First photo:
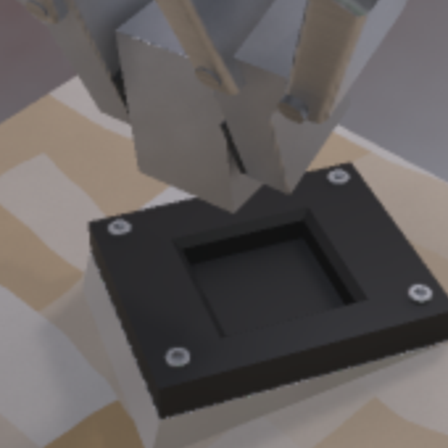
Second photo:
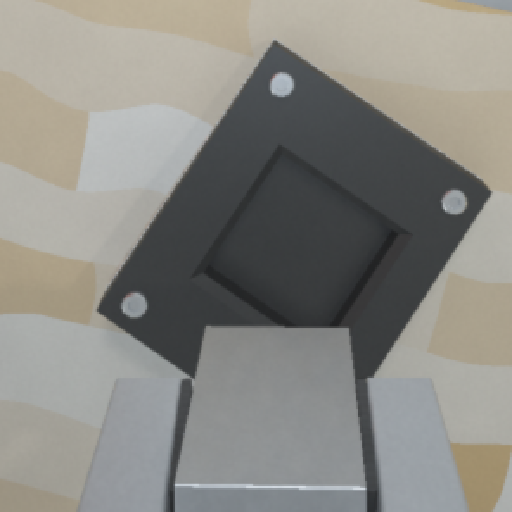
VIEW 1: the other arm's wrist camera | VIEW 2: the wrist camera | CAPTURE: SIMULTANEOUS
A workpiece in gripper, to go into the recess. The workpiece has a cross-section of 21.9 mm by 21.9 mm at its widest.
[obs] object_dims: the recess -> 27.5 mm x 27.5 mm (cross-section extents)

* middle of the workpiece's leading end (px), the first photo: [221, 158]
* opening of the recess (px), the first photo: [266, 268]
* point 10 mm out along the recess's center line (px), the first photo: [267, 230]
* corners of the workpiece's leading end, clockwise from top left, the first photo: [138, 172], [209, 108], [302, 145], [234, 214]
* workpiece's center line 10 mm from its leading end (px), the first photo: [216, 117]
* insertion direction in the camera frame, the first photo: [0.01, 0.81, 0.58]
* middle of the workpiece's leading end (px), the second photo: [277, 396]
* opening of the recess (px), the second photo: [301, 257]
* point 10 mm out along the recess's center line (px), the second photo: [302, 278]
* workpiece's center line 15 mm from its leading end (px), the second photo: [274, 468]
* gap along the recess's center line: 31.4 mm
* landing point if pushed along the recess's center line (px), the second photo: [277, 304]
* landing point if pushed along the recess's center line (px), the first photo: [222, 283]

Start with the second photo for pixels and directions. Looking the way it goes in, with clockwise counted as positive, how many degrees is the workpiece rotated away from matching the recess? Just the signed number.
-34

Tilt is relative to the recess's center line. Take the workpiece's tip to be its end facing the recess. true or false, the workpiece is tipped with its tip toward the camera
true

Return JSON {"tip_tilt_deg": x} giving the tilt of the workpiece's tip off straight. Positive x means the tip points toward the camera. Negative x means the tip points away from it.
{"tip_tilt_deg": 5}

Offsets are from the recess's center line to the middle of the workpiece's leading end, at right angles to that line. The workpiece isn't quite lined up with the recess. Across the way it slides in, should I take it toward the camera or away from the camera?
toward

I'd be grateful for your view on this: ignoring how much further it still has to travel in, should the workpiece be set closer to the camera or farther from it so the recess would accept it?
closer

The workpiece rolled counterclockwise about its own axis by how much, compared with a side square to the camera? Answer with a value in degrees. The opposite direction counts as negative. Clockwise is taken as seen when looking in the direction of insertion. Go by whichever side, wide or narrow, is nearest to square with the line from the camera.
2

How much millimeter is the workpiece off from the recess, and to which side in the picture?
4.8 mm to the left

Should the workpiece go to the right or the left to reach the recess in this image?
The right

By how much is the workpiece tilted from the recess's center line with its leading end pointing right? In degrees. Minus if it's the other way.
1

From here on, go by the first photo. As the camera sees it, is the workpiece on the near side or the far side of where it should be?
the near side

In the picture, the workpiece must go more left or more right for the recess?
More right

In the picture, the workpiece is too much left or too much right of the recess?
Too much left
